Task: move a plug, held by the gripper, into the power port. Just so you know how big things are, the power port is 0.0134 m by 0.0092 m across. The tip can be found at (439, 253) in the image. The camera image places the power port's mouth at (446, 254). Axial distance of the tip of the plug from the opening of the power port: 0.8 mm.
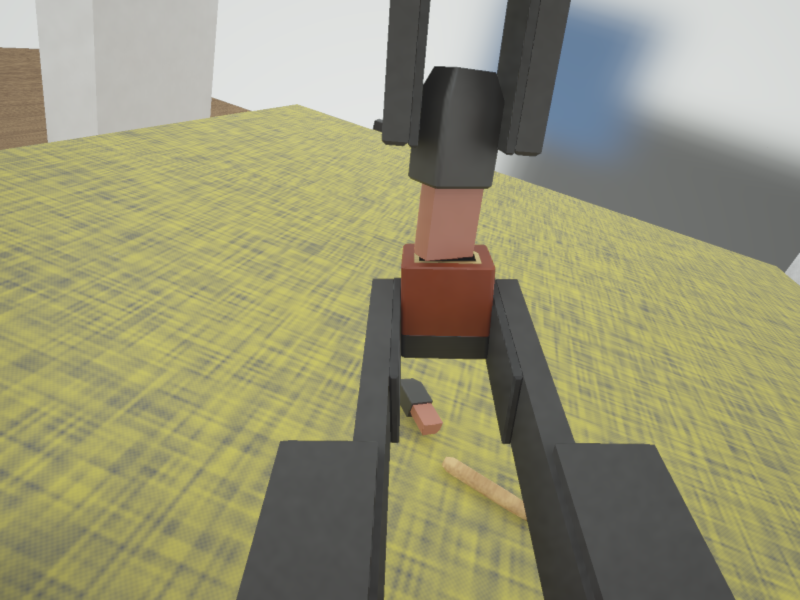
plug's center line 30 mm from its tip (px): (458, 119)
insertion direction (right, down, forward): [0.00, 0.91, 0.42]
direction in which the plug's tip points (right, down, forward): [-0.10, 0.91, 0.40]
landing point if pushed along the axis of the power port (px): (439, 256)

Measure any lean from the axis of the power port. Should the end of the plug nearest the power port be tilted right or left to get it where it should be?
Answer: right

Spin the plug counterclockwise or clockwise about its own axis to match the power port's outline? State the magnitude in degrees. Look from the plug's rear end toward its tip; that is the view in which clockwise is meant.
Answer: clockwise, 31°

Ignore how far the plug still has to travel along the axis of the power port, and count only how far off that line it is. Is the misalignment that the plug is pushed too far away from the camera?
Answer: No
